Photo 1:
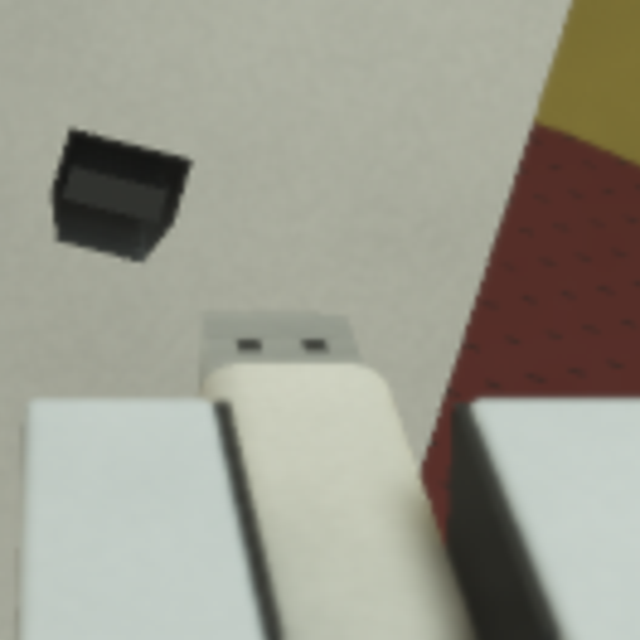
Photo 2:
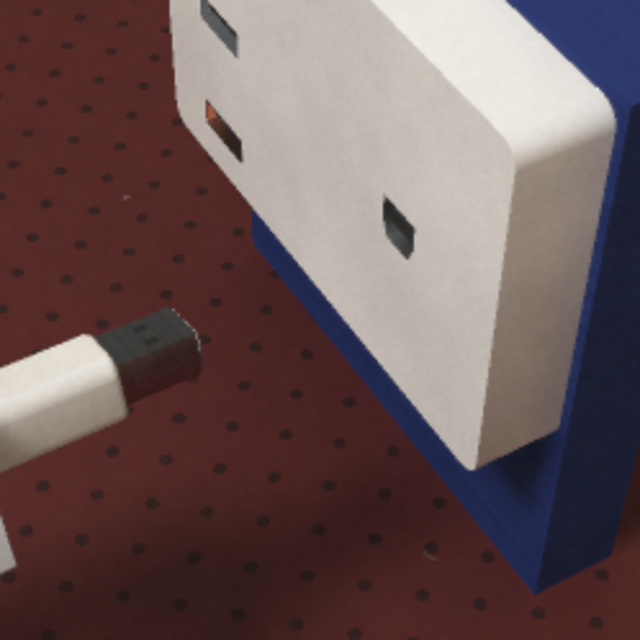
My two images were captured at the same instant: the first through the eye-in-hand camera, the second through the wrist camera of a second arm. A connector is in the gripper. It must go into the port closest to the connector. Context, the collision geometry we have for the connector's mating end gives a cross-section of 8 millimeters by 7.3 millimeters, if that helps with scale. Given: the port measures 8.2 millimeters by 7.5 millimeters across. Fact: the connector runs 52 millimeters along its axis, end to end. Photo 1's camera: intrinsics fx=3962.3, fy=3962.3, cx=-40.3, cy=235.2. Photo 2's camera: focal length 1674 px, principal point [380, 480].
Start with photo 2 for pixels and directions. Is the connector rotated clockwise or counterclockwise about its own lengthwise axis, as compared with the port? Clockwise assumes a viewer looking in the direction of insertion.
counterclockwise
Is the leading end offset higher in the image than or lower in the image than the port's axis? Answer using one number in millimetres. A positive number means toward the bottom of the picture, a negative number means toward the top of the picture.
3.1
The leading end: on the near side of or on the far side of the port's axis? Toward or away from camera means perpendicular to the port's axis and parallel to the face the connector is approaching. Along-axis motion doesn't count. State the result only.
near side
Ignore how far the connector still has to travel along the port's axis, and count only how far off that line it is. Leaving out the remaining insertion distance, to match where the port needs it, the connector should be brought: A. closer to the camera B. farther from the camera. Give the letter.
B
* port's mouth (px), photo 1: [115, 198]
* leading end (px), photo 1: [270, 375]
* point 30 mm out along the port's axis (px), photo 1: [141, 348]
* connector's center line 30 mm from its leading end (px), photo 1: [325, 580]
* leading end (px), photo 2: [189, 341]
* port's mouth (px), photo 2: [398, 230]
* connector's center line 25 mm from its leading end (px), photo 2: [16, 413]
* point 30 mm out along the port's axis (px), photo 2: [214, 305]
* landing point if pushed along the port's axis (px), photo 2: [422, 243]
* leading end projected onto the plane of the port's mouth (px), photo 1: [220, 185]
